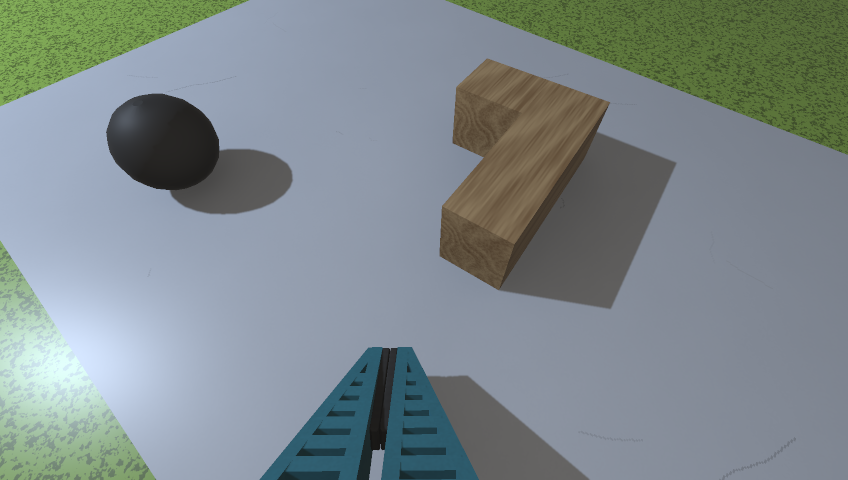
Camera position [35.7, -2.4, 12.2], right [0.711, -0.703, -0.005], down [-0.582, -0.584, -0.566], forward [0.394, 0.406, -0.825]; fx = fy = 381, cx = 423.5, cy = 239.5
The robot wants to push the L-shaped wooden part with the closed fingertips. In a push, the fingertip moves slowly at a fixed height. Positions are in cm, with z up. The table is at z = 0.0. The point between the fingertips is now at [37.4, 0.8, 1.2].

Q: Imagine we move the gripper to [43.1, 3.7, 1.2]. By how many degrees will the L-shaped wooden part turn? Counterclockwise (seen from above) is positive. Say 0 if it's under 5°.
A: -9

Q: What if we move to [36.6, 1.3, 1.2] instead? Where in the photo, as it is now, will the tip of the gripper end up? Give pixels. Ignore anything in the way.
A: [358, 363]

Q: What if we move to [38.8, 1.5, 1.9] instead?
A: [407, 298]

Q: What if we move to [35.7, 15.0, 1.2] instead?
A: [137, 146]

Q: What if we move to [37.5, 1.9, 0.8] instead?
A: [370, 334]

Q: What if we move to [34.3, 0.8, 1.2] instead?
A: [302, 439]

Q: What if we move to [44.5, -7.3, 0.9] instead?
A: [769, 385]
